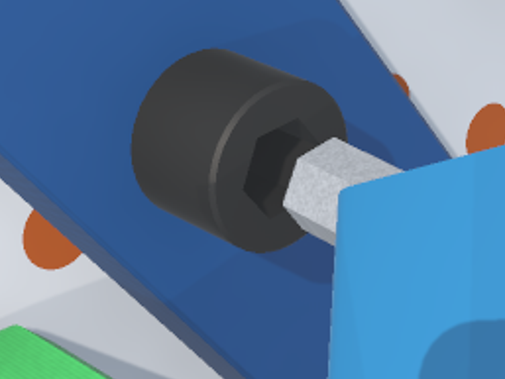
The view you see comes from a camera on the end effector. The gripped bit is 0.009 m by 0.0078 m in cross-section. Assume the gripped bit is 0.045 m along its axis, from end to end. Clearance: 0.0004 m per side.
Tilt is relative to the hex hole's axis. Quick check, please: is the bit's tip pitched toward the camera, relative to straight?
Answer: Yes
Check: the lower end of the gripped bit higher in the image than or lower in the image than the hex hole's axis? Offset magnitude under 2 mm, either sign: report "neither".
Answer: neither
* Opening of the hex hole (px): [283, 168]
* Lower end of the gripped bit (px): [313, 181]
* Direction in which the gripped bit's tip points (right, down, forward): [-0.79, -0.39, 0.48]
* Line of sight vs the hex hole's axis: 46°
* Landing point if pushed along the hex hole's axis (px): [284, 168]
